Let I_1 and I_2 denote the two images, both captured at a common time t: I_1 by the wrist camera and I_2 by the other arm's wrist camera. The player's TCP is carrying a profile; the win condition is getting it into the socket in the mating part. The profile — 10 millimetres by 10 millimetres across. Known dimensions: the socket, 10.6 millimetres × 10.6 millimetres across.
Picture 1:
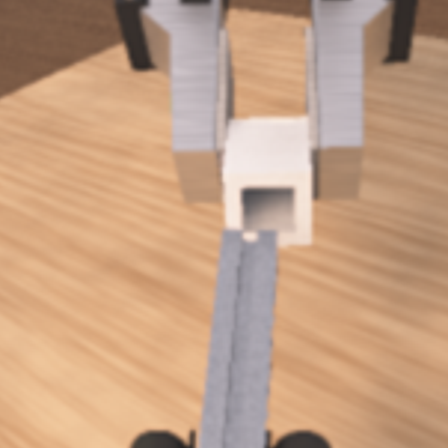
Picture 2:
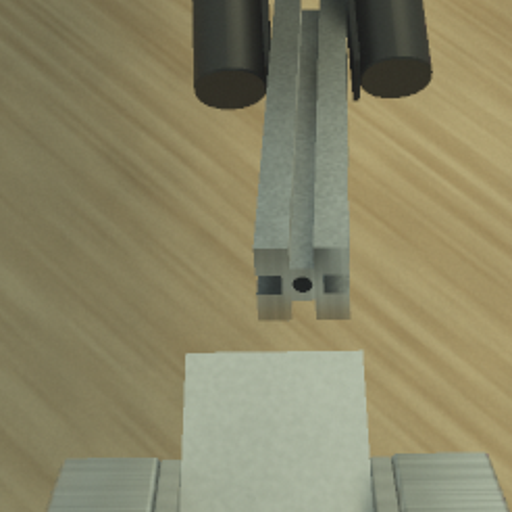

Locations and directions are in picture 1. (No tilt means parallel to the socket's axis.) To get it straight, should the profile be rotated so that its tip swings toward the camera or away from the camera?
Away from the camera

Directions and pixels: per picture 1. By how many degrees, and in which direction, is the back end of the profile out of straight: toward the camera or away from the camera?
16°, away from the camera

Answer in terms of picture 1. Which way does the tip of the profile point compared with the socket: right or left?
Right

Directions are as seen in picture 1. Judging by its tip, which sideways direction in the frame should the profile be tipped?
Left

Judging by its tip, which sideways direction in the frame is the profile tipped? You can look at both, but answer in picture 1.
Right

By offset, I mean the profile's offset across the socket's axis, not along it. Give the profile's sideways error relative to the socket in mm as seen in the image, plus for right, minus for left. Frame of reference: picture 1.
-3.1 mm
